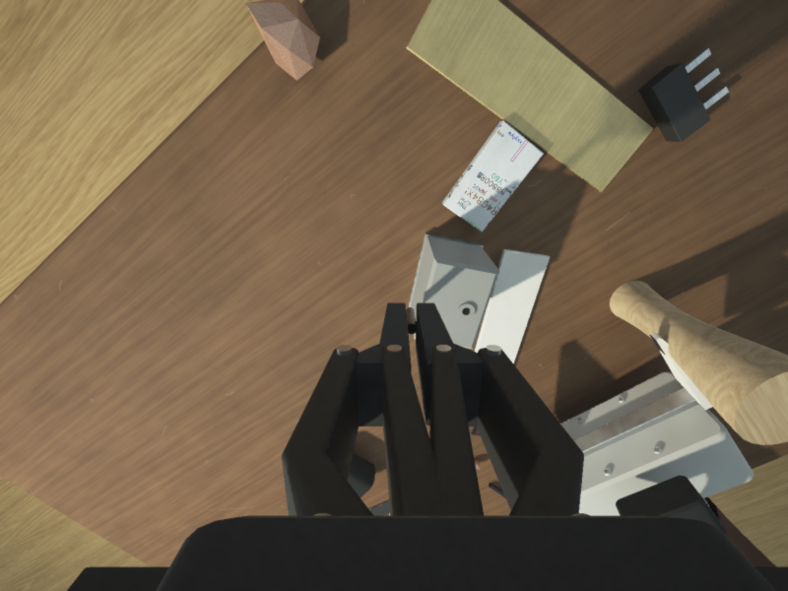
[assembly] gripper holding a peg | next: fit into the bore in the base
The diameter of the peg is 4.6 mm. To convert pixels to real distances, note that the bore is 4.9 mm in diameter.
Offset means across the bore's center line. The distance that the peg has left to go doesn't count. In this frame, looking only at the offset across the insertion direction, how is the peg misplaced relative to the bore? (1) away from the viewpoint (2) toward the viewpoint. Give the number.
2
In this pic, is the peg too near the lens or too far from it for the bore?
Too near
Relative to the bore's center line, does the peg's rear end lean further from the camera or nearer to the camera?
Nearer
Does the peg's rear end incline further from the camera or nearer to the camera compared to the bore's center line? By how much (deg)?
Nearer, 19°
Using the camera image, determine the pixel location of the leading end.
(410, 311)
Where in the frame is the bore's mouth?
(466, 311)
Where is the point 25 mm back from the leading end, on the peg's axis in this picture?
(410, 317)
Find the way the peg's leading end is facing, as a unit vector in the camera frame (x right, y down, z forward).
[0.04, -0.09, 0.99]
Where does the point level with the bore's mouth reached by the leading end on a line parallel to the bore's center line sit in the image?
(410, 309)
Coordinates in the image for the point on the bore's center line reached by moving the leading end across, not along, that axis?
(466, 312)
